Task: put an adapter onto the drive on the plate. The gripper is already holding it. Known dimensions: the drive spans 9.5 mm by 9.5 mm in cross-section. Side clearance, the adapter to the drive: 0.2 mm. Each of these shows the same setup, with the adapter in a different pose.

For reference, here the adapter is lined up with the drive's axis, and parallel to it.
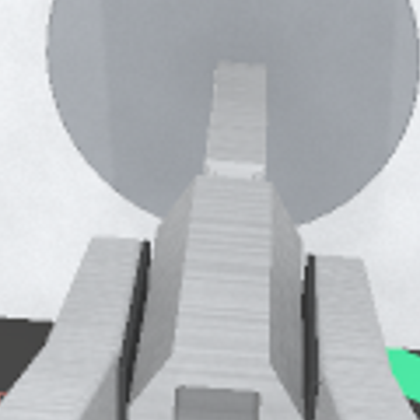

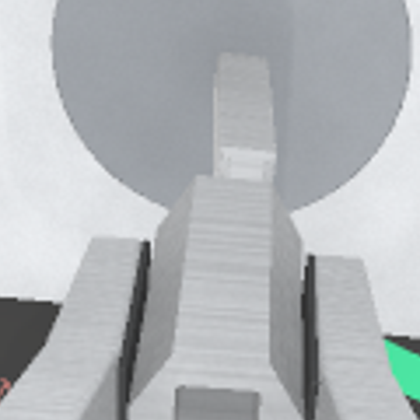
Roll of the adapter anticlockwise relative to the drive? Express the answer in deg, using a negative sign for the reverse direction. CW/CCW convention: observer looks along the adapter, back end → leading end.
3
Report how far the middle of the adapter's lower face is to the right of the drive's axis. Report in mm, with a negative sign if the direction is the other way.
-2.6
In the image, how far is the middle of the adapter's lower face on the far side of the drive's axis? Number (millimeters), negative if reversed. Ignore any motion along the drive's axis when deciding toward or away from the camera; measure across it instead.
-2.3
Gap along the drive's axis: 20.7 mm

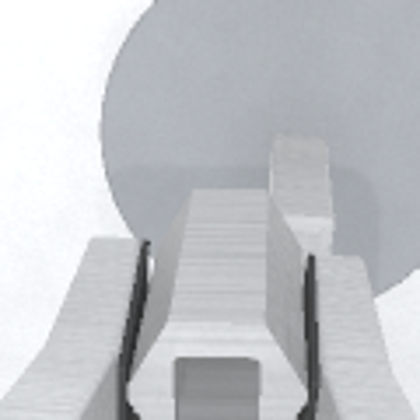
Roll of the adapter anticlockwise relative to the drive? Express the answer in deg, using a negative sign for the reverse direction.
4
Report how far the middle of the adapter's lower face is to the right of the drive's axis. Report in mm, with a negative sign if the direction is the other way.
-10.4
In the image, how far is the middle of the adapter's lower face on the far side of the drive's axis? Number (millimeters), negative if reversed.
-0.1
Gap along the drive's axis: 0.6 mm
